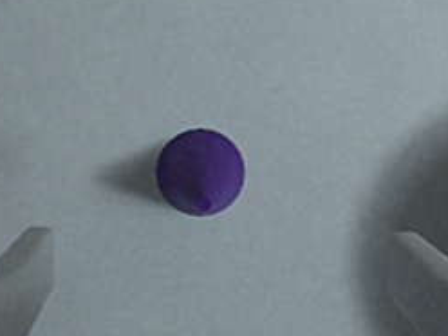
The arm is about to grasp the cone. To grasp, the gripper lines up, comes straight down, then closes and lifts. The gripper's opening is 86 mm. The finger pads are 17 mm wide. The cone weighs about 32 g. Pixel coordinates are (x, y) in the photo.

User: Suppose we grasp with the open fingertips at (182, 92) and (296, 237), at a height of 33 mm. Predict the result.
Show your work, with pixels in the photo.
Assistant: Way in: clear.
Between the pads: nothing. They close 2 mm to the side of it.
Answer: The fingers miss it, and close on air.
